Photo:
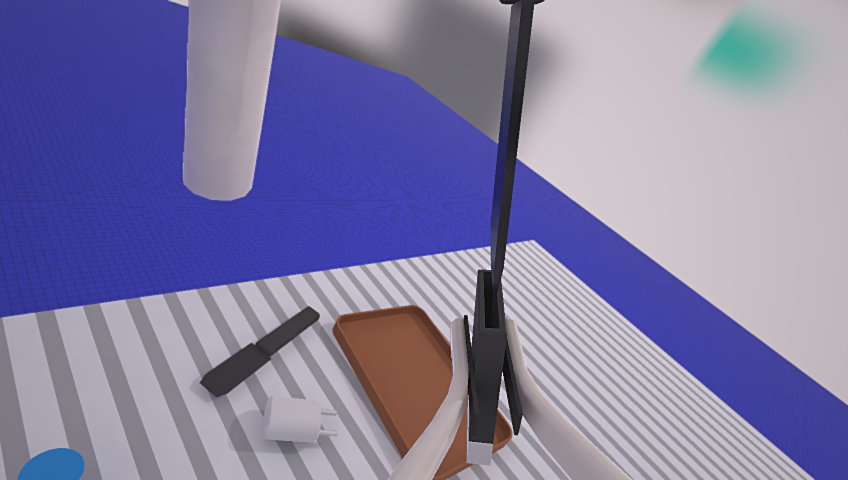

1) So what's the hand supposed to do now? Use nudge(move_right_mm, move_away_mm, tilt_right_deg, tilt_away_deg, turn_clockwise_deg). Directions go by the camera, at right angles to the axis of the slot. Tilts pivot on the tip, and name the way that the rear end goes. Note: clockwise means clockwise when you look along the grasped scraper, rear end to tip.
nudge(0.0, -0.3, 0, 0, 0)
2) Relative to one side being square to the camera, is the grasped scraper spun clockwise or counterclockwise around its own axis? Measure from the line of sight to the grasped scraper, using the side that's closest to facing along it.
Counterclockwise
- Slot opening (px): (490, 297)
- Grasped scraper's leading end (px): (493, 272)
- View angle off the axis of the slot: 57°
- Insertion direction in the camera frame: [-0.02, 0.90, 0.44]
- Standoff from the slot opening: 7 mm
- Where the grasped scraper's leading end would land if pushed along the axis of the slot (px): (491, 296)
